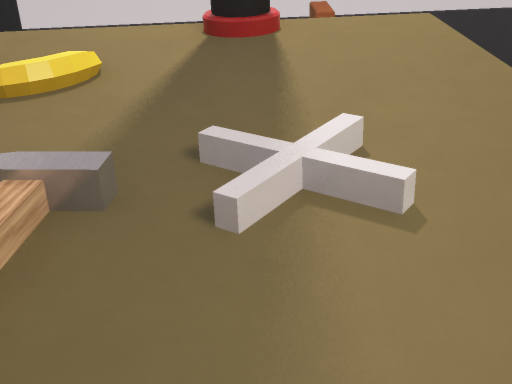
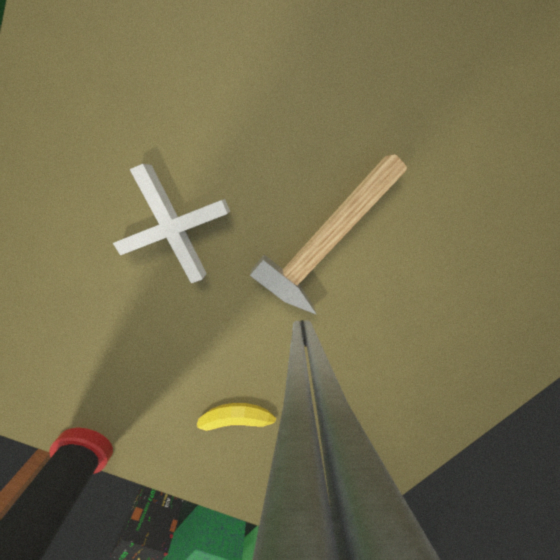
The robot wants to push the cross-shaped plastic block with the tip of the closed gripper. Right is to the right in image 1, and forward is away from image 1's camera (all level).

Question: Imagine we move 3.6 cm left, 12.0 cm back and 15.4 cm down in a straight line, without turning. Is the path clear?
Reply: Yes
